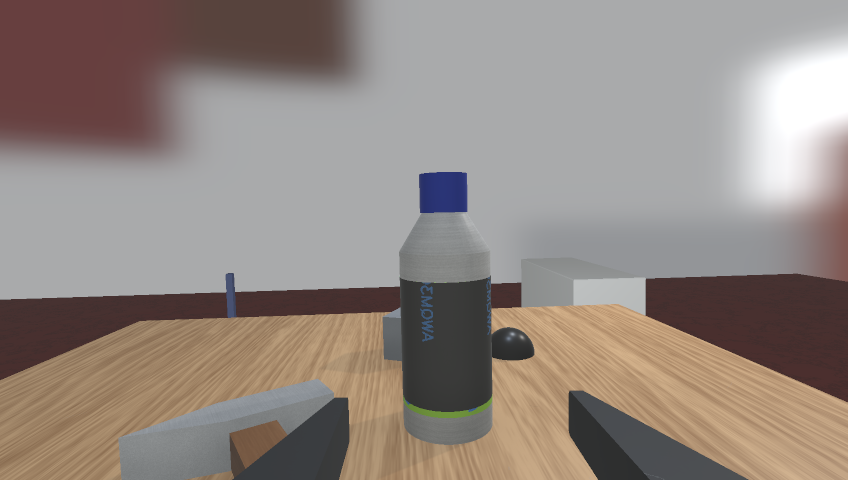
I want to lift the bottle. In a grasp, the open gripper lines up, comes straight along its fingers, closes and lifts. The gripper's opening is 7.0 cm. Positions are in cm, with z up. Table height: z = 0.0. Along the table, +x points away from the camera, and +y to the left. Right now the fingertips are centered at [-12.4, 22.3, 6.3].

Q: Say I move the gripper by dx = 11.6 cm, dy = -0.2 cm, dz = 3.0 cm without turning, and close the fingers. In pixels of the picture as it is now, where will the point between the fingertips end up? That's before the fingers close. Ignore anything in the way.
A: [445, 270]

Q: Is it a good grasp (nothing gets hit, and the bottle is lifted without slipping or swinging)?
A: Yes
